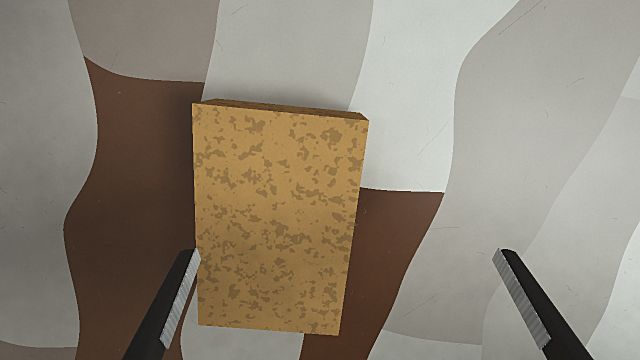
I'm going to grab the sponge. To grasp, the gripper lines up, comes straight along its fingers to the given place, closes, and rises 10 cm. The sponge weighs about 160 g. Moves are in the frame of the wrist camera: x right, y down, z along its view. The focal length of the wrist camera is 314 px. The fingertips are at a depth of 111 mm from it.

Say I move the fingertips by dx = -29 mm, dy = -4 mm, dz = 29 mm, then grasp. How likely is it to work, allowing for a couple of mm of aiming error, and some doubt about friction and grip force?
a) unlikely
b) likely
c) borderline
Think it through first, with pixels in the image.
Open fingertips: [160, 228] and [394, 228]
Their height above the table: 22 mm
Way in: clear.
The fingers overlap it by 8 mm from their tips.
Width at the pads: 66 mm
Once gripped, the pads press on it about 5° from head-on.
Weight: about 160 g
Center of mass: [278, 219]
The pads can hold that.
Answer: b
